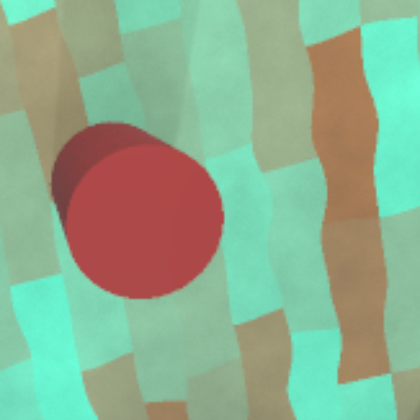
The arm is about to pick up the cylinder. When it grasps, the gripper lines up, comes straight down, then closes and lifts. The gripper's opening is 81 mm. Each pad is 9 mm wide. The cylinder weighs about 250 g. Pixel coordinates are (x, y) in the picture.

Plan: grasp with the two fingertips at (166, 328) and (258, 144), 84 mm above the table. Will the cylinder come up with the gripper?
No.
